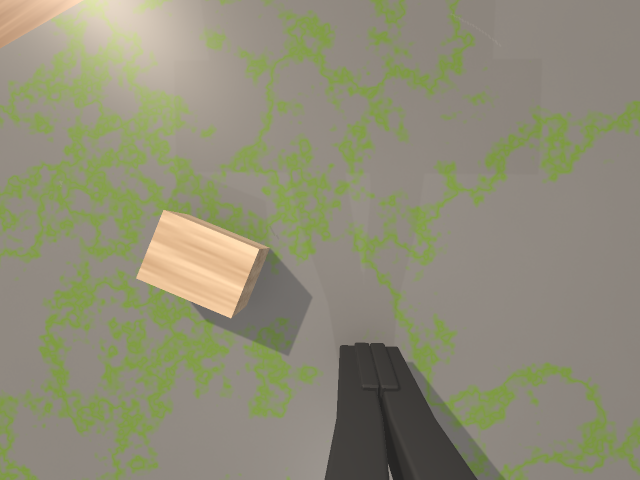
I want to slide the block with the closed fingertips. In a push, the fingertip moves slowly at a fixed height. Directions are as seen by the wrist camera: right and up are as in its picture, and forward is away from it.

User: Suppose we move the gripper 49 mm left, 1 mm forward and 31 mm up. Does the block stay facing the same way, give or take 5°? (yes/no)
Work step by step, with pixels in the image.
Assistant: The push goes from [368, 362] to [227, 271].
In the image, it goes mostly left.
The center of mass is at [208, 261].
The push's line passes through the center of mass.
Pushing left, through the center of mass, slides it with almost no turn.
Answer: yes

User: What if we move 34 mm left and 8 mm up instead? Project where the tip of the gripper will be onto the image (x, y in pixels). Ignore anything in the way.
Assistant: [269, 338]

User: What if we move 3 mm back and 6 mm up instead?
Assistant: [369, 348]
